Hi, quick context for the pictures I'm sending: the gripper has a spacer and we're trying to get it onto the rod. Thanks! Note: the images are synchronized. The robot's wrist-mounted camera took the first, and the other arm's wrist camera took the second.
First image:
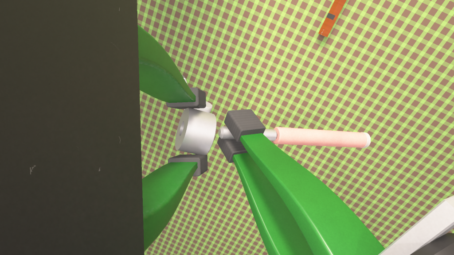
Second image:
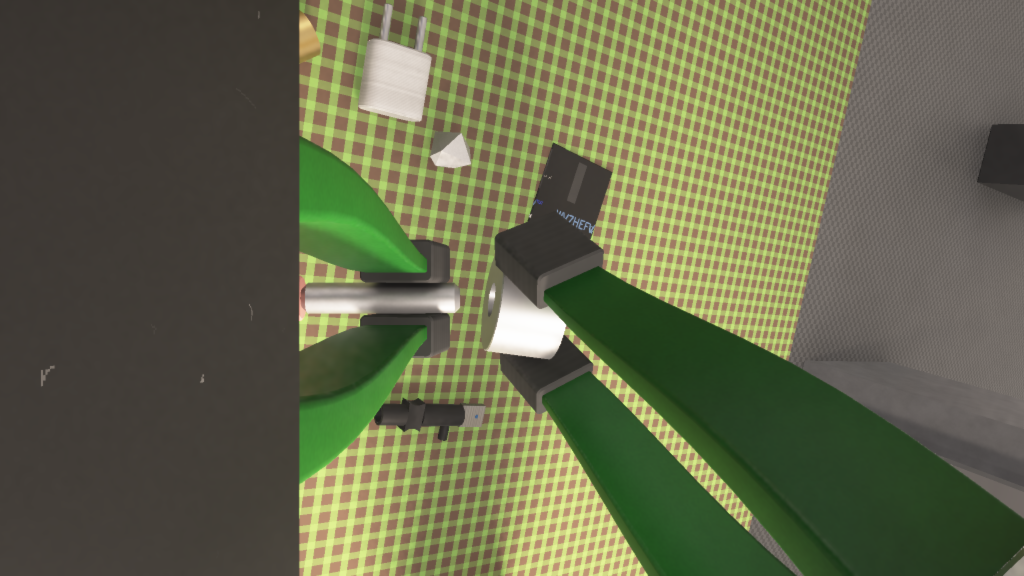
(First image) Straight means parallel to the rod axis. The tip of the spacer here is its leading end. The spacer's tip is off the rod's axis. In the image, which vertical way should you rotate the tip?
Up
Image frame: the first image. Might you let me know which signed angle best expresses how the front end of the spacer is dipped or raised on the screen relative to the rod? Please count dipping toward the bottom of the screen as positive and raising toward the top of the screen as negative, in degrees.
+10.1°
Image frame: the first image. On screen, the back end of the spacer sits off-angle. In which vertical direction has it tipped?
Up
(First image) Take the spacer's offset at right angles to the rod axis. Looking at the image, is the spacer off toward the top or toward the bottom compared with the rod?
It's off toward the bottom of the image.
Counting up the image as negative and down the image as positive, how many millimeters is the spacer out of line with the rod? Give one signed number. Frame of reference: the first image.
+1.9 mm
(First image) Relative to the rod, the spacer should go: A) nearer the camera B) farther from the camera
B
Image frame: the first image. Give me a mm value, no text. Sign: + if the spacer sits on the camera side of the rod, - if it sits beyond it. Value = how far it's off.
2.9
